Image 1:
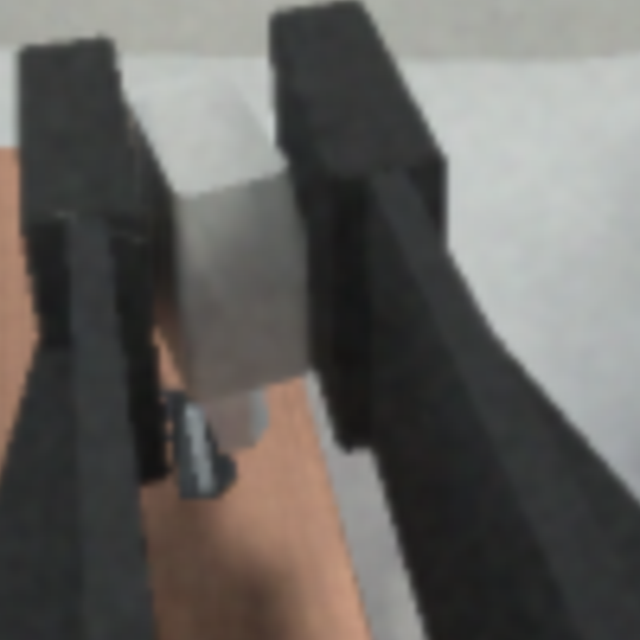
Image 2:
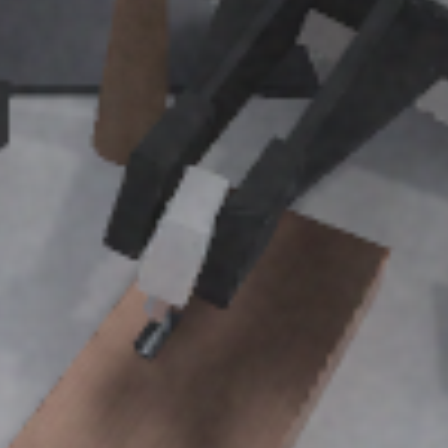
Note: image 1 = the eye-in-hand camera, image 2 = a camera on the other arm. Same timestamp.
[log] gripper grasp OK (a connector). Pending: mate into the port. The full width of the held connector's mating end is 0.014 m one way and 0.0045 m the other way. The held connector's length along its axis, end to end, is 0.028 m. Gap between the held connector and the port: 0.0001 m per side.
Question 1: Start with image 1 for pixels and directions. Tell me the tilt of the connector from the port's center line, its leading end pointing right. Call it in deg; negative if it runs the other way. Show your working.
Leading end at (225,398)
20 mm back along its center line: (210,214)
If it were straight, that would be at (256,212)
The difference has a component of 44.8 px left
At about 12.79 px/mm, that's 44.8 / 12.79 = 3.5 mm
Its top leans asin(3.5 / 20) = 10° that way, so its leading end points right
=> 10
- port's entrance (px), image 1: (200,440)
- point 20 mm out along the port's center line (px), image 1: (228,269)
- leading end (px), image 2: (161,296)
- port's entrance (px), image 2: (156,333)
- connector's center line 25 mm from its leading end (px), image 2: (194,209)
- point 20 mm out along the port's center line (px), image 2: (165,259)
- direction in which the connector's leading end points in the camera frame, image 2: [-0.14, 0.56, 0.82]
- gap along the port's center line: 7.6 mm
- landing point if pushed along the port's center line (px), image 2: (157,323)
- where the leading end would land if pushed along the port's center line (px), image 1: (214,459)
